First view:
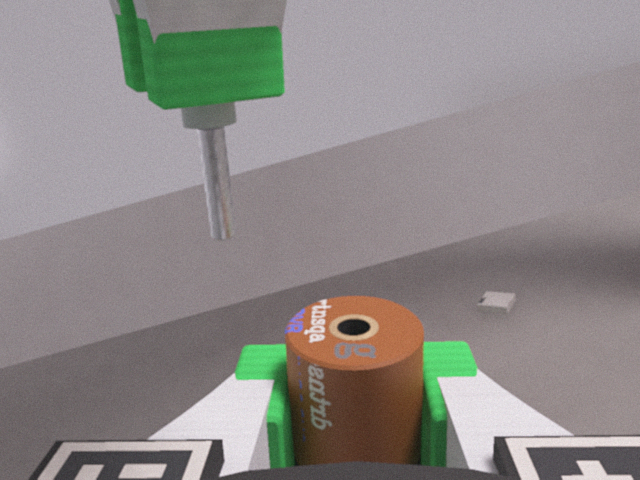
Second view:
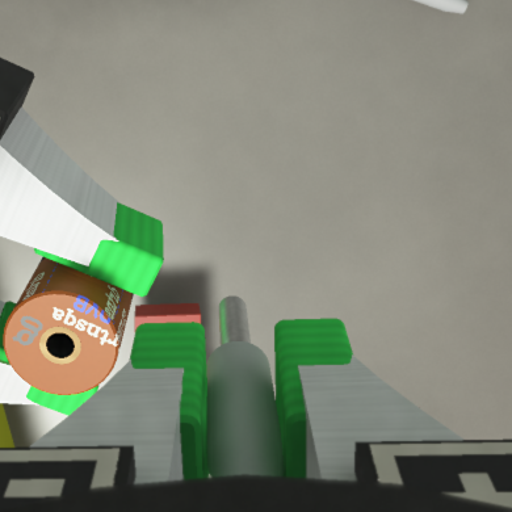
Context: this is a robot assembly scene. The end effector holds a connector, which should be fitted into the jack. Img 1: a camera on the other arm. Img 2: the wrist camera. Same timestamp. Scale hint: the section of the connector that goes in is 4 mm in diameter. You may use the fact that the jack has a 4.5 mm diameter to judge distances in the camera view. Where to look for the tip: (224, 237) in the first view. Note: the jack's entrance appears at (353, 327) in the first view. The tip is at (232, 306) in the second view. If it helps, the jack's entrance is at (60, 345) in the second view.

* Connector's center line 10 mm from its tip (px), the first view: (216, 176)
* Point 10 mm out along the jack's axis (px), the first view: (351, 257)
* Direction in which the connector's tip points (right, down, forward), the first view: [0.06, 0.93, 0.37]
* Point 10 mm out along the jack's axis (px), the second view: (46, 379)
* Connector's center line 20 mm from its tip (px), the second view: (238, 378)
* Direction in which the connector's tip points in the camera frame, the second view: [0.02, -0.30, 0.95]
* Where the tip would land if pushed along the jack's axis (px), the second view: (231, 292)
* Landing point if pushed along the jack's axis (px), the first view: (227, 266)
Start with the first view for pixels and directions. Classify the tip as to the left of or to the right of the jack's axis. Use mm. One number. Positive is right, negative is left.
-17.4
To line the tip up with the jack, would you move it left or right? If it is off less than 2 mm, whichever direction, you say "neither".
Right
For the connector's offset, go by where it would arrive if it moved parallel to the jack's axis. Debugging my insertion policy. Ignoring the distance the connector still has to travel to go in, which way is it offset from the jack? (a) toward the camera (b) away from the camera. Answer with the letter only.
b
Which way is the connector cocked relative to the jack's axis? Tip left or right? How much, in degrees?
1° right
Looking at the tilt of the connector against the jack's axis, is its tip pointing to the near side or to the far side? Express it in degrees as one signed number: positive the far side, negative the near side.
-2
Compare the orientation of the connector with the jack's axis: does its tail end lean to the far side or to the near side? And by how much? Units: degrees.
2° to the far side
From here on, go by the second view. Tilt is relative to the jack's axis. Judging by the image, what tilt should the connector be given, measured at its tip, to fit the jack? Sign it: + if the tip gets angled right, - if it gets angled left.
2°
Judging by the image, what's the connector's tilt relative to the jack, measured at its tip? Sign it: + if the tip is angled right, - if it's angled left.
-2°
